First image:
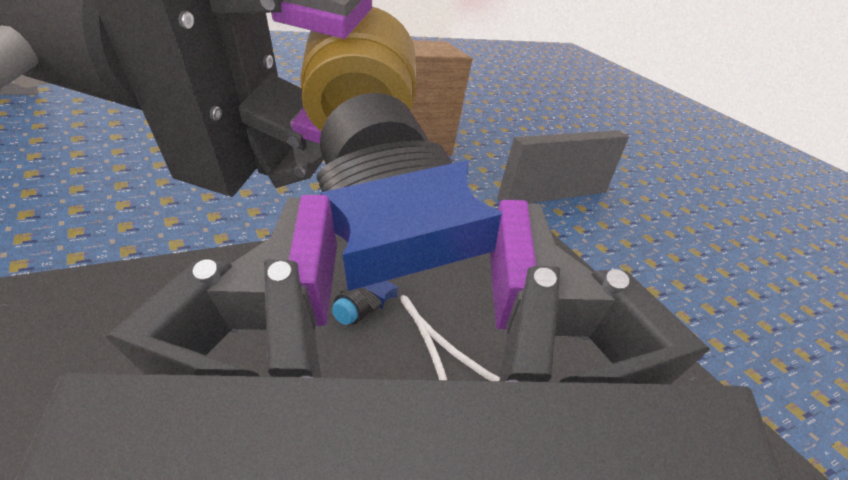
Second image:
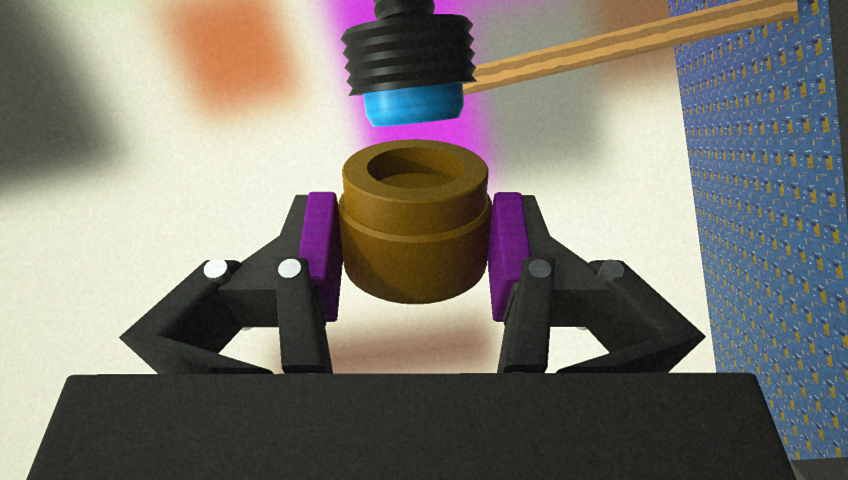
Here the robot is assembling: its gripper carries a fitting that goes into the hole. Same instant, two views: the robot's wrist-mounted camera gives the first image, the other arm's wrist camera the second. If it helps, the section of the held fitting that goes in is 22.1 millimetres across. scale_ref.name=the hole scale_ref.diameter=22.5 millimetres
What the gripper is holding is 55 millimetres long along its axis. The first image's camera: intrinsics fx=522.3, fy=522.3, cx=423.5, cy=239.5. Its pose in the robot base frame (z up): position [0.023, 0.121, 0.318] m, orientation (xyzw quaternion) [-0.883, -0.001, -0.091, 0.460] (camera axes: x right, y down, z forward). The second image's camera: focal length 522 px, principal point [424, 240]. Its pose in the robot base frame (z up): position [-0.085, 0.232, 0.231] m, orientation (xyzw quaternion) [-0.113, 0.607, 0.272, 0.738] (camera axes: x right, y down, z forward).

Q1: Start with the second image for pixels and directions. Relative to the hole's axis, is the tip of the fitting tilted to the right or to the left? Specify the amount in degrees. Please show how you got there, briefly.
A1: Tip at [416, 121]
20 mm back along its center line: [406, 26]
If it were straight, that would be at [416, 27]
The difference has a component of 10.5 px to the left
At about 4.79 px/mm, that's 10.5 / 4.79 = 2.2 mm
Its rear end leans asin(2.2 / 20) = 6° that way, so its tip points to the right
Answer: right, 6 degrees
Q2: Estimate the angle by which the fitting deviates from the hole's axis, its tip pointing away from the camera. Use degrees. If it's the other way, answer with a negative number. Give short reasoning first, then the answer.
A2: If it were straight, the fitting would be seen about 70° from end-on
It's seen about 88° from end-on
Its rear end leans 88 - 70 = 18° further from the camera, so its tip points nearer to the camera
Answer: -18
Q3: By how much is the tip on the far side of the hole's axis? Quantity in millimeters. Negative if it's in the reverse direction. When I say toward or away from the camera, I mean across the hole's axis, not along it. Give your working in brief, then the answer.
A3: The second image: tip at [416, 121], hole at [415, 166]
The first image: tip at [362, 125], hole at [357, 104]
Let g be the gap along the axis, d the offset away from the second image's camera, and s the offset to the right in the second image
s ≈ 0.2 mm
In the second image it looks 9.9 mm out along the axis: 0.91 g + 0.42 d = 9.9
In the first image it looks 1.8 mm across the axis (right is positive): 0.99 d + 0.11 s = 1.8
Solving: g = 10.1 mm, d = 1.8 mm
Answer: 1.8
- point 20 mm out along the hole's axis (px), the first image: [354, 147]
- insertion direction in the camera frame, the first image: [-0.03, -0.78, 0.63]
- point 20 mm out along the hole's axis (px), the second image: [415, 79]
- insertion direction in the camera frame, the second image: [-0.01, 0.84, 0.54]
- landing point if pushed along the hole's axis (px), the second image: [416, 163]
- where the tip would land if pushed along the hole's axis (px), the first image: [363, 104]
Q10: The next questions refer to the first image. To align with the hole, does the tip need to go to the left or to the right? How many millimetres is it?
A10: left, 1.8 mm
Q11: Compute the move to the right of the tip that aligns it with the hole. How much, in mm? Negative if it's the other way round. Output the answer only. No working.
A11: -1.8
